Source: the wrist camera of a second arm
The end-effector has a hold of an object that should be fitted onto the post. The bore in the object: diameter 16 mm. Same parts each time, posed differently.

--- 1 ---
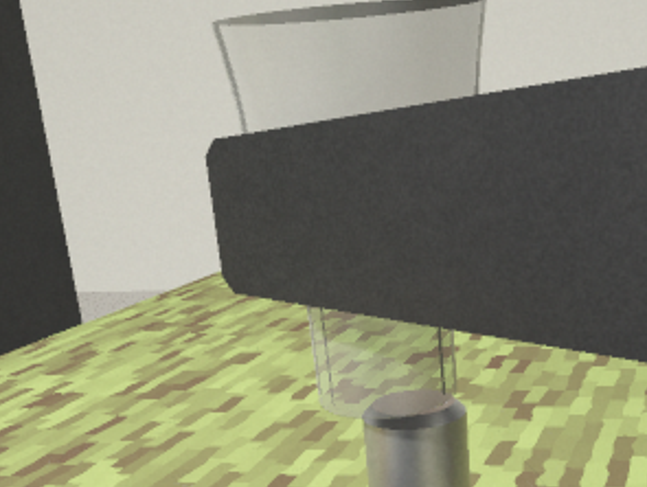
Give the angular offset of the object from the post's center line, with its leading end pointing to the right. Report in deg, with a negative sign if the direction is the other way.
1
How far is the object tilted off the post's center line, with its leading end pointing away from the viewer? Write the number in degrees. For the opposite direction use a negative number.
2
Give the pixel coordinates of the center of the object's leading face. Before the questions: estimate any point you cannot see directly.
[388, 394]

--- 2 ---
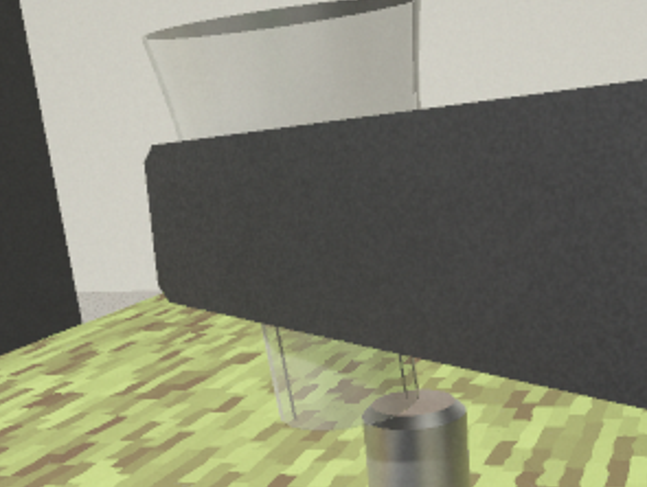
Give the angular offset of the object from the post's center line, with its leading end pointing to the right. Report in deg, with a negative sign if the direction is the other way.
4
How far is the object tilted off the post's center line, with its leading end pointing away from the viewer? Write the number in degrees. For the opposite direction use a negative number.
2
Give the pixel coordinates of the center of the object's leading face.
[350, 404]

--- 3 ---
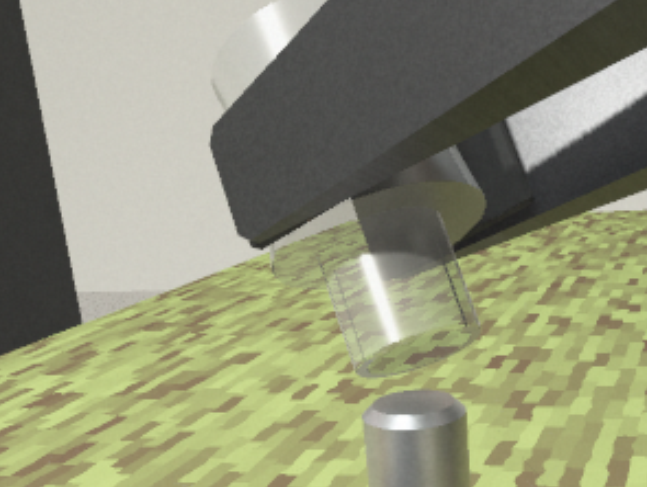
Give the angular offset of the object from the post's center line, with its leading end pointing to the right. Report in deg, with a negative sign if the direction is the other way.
14
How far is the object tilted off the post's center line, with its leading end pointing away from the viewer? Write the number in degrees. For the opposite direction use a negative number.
-29
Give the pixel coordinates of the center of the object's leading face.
[419, 353]
